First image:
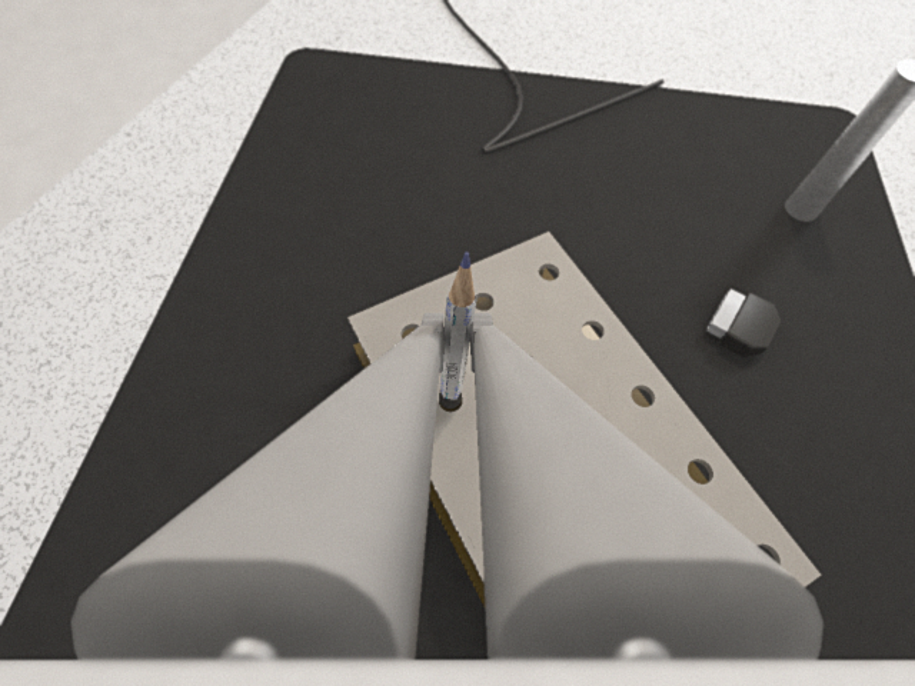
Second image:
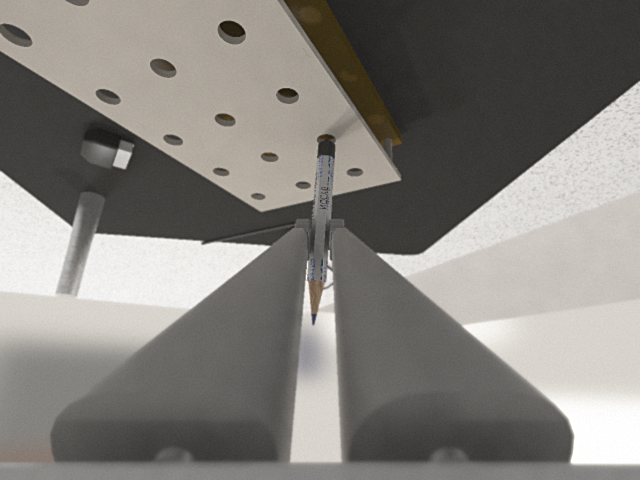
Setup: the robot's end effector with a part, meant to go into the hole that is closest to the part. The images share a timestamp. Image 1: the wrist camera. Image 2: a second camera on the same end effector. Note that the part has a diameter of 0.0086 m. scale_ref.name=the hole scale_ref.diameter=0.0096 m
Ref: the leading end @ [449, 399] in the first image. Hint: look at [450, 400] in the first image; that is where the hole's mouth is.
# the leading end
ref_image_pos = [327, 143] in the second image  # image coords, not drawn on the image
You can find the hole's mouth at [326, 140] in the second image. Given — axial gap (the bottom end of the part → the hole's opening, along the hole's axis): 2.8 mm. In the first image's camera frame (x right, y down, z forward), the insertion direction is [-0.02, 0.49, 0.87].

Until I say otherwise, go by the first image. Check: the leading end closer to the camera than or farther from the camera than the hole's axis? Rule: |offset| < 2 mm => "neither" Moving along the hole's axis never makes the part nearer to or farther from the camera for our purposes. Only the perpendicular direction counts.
neither
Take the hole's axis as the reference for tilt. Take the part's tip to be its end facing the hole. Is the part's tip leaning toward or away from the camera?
It's leaning toward the camera.
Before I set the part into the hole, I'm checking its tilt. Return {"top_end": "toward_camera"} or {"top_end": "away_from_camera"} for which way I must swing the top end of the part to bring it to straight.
{"top_end": "toward_camera"}
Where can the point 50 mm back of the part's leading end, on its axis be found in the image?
[457, 331]
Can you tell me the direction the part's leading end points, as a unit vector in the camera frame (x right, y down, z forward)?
[-0.07, 0.52, 0.85]
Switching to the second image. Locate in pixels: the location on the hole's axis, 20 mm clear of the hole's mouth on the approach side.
[325, 175]
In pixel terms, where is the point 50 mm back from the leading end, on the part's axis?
[319, 241]
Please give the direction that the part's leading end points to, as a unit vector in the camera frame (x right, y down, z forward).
[0.07, -0.95, 0.32]
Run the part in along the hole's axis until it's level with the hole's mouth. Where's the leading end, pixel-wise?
[327, 139]
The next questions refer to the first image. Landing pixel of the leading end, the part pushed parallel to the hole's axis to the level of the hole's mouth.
[449, 402]
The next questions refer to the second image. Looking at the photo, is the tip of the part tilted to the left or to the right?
To the right.
